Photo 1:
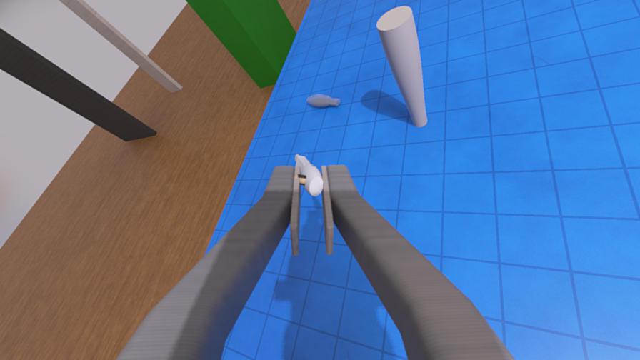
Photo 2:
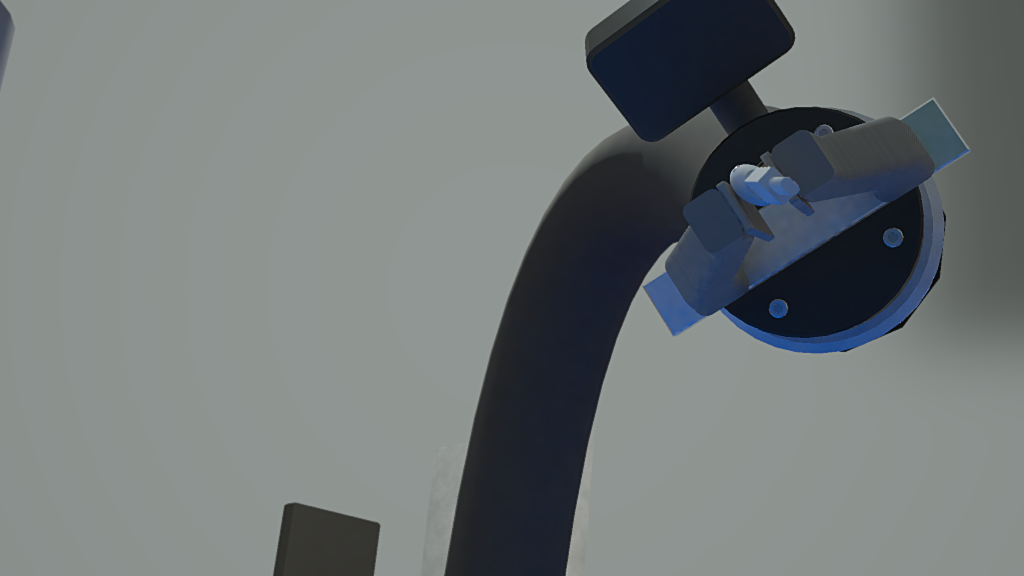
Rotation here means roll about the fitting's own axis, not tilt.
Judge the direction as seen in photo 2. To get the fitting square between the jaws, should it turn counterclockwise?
No
